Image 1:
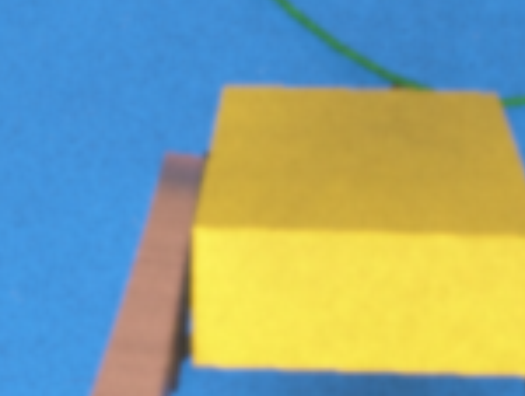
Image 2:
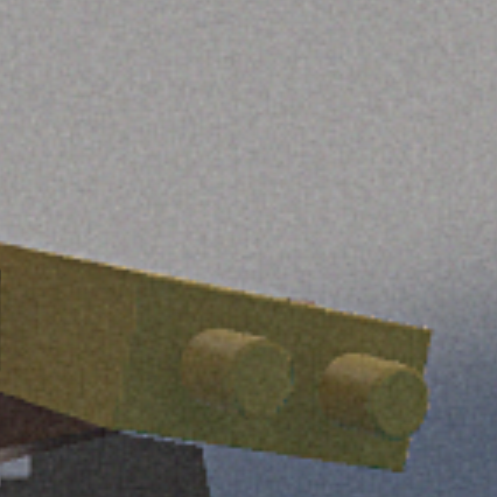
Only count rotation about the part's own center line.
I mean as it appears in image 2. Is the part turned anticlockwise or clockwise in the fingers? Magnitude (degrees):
Clockwise, 5 degrees

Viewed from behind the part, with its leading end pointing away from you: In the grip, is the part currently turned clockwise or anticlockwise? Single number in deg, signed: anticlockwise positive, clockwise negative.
+5

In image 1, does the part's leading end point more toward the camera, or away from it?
Away
